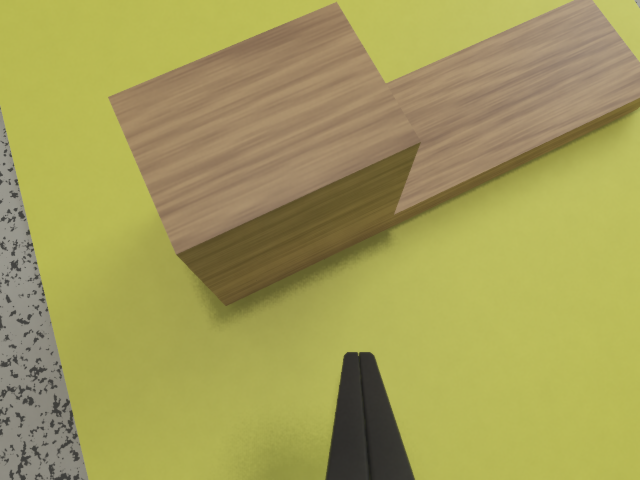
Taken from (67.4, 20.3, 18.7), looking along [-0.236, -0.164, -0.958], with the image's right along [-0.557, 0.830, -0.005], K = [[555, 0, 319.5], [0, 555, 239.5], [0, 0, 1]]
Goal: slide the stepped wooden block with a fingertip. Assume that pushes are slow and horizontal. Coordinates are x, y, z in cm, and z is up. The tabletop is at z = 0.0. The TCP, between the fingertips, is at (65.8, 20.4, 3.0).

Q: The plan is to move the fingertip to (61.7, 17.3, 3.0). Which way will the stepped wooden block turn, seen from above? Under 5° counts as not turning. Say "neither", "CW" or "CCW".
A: neither

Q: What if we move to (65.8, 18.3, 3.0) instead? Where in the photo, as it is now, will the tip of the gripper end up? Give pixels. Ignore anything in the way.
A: (296, 316)
